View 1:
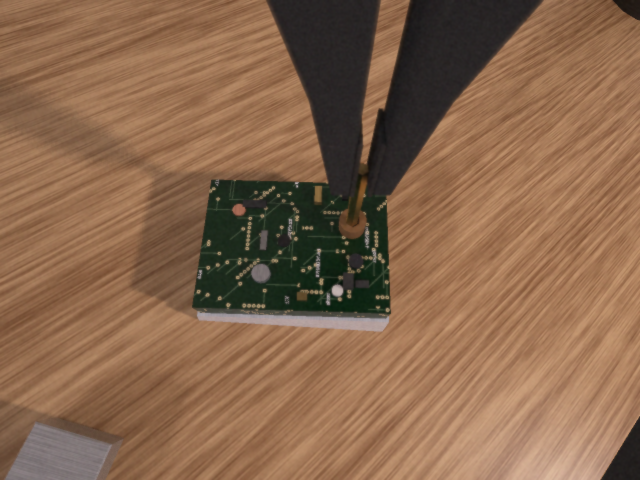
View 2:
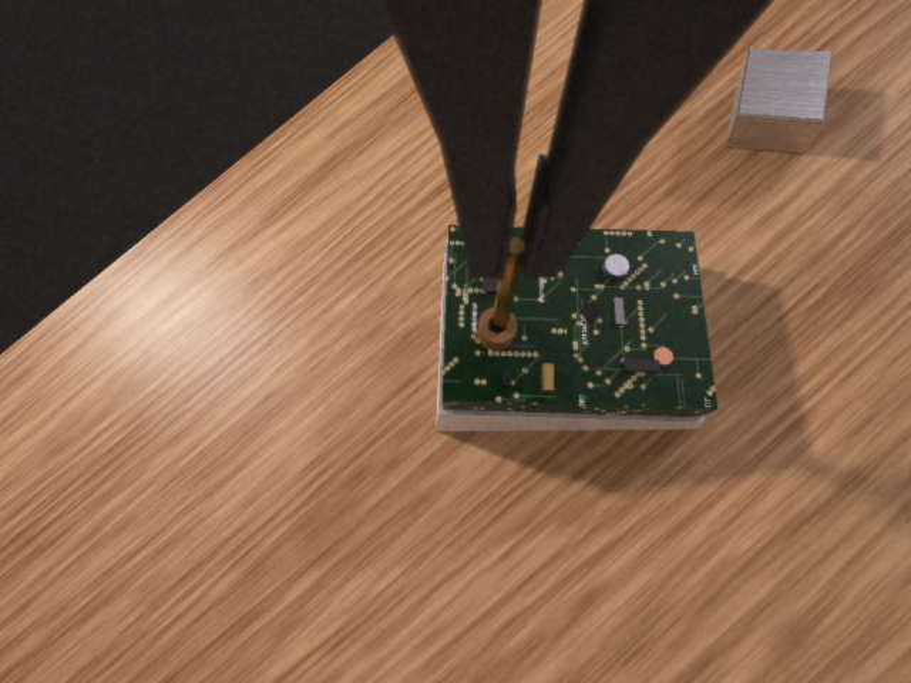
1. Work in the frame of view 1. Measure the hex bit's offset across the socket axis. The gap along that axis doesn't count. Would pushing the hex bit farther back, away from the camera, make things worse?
No
